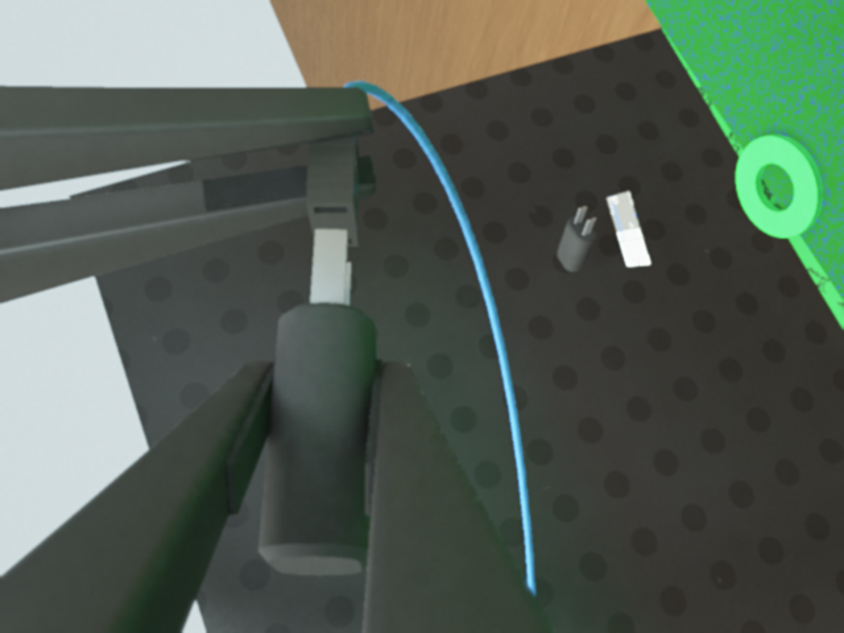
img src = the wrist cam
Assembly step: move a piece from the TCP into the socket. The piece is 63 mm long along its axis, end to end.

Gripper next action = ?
Move the piece 0.6 cm farther from the camera. Then slide it straight in.

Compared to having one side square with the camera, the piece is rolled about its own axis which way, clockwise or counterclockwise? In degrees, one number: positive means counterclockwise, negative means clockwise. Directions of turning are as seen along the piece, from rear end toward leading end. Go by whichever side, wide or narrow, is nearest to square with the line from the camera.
6

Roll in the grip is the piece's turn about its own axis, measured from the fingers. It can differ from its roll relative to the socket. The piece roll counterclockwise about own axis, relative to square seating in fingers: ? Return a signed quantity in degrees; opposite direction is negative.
0

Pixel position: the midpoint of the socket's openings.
[333, 226]

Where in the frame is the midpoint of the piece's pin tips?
[334, 247]

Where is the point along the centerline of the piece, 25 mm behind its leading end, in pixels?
[328, 357]

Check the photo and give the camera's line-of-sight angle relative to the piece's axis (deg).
58

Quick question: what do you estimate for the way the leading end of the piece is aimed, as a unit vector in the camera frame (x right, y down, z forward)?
[-0.01, -0.90, 0.44]

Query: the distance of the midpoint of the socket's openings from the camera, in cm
16.2 cm

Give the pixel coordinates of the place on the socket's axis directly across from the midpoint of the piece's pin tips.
[332, 261]

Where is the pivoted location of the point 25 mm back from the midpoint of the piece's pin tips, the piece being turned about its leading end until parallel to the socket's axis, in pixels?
[331, 358]

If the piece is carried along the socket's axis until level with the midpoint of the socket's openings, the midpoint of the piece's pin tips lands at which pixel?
[334, 210]

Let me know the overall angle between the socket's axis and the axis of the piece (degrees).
2
